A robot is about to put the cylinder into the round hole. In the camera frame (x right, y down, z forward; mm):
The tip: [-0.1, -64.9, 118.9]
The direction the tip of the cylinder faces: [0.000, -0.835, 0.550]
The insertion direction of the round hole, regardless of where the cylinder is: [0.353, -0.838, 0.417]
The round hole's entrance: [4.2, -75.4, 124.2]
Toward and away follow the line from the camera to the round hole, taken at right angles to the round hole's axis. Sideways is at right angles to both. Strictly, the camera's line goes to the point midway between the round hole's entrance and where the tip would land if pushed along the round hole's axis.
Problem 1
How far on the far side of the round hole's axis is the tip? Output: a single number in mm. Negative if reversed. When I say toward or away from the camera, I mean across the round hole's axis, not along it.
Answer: 0
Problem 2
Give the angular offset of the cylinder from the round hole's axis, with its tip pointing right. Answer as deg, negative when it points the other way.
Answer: -15
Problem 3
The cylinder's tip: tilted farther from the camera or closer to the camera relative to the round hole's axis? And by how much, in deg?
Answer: 16 degrees farther
